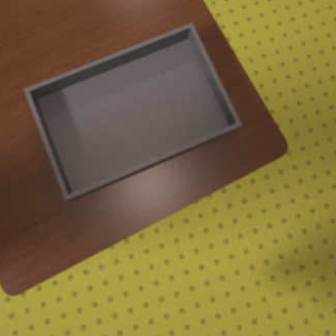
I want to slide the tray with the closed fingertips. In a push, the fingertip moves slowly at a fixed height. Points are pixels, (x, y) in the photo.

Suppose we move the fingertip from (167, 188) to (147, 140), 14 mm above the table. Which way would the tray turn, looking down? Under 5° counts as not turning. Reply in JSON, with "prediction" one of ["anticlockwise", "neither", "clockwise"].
{"prediction": "neither"}
